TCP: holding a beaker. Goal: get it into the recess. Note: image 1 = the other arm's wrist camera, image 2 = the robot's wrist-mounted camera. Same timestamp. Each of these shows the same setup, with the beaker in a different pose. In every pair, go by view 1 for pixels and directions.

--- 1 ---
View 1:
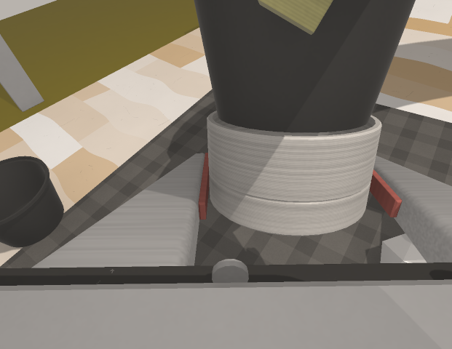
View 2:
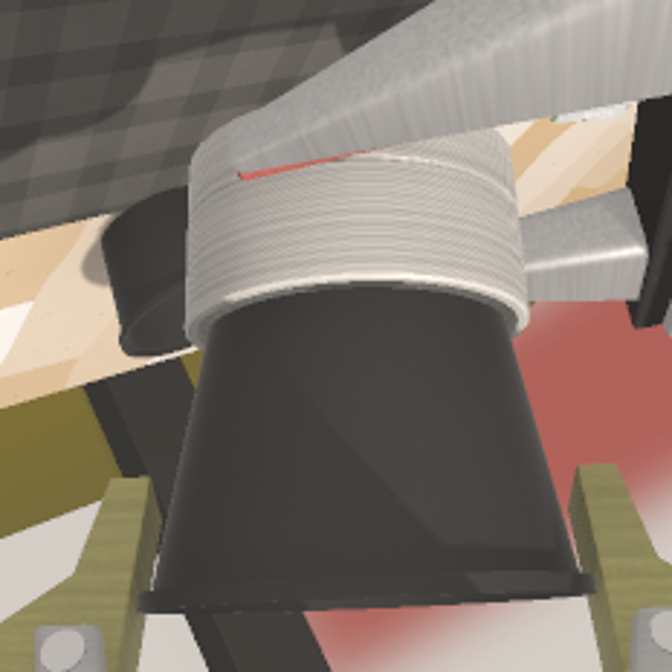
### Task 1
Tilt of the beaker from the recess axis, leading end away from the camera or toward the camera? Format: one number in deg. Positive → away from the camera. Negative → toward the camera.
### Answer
0
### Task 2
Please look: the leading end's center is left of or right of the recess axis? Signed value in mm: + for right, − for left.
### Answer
0

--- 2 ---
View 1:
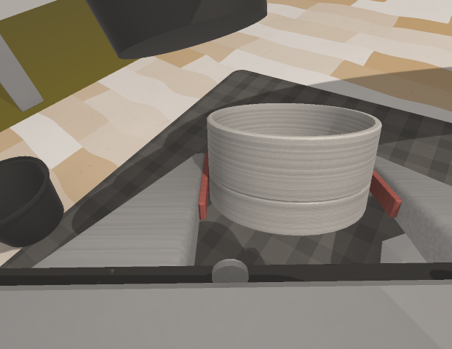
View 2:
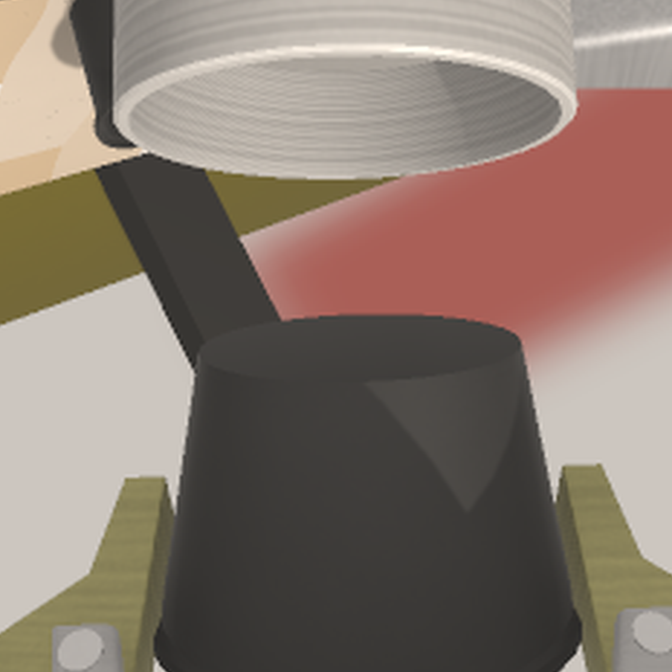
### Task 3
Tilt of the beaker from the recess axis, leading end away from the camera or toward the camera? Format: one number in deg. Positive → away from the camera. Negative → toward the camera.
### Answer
-2
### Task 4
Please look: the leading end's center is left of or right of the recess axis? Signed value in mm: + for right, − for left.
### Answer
-26

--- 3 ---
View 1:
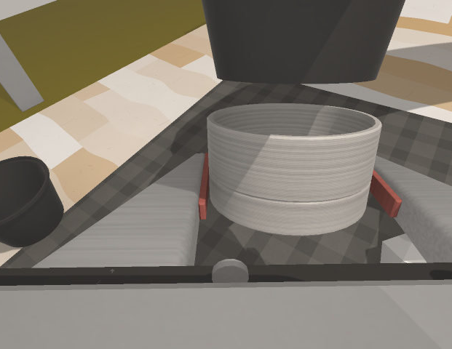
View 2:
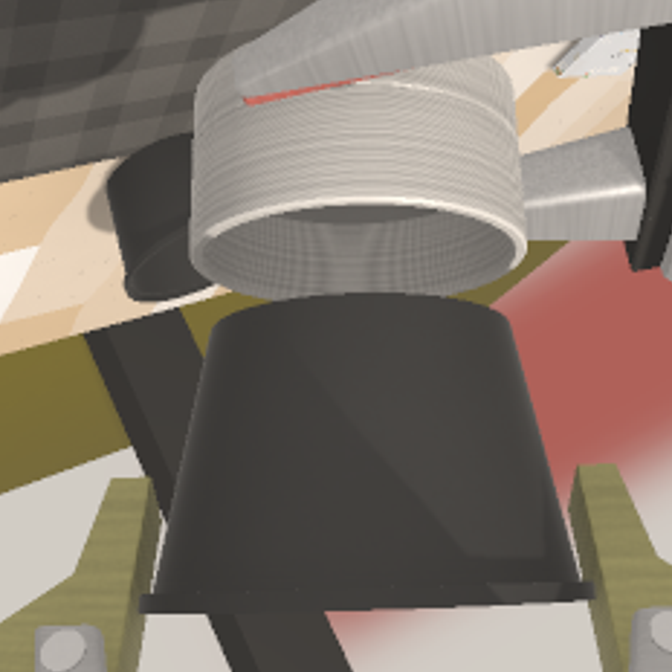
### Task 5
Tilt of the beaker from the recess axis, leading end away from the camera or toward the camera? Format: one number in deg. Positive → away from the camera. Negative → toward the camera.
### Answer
0
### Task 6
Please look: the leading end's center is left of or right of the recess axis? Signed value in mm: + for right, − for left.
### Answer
0
